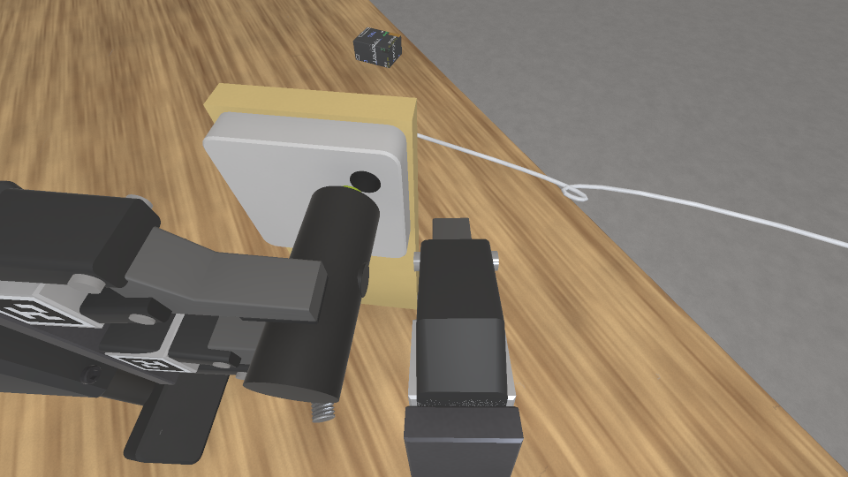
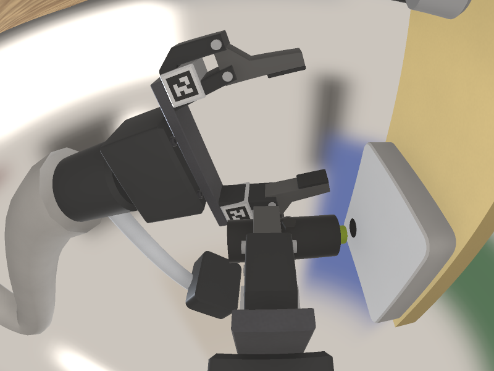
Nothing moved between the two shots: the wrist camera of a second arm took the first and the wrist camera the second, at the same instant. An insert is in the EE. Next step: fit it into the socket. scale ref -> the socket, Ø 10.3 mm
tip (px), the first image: (349, 195)
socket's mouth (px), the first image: (365, 182)
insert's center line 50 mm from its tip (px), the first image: (304, 352)
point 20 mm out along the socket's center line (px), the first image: (351, 232)
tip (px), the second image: (344, 234)
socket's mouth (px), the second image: (352, 228)
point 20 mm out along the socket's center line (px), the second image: (317, 231)
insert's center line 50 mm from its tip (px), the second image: (247, 240)
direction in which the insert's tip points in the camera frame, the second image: [1.00, -0.04, 0.00]
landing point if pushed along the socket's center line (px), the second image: (355, 233)
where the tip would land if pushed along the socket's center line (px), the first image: (353, 181)
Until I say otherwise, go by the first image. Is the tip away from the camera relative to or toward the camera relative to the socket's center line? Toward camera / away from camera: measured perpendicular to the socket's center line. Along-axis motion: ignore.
away
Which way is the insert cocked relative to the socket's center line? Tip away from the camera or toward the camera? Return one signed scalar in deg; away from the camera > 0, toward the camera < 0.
-0.3
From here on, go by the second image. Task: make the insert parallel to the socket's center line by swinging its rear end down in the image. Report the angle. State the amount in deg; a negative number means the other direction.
+0.6
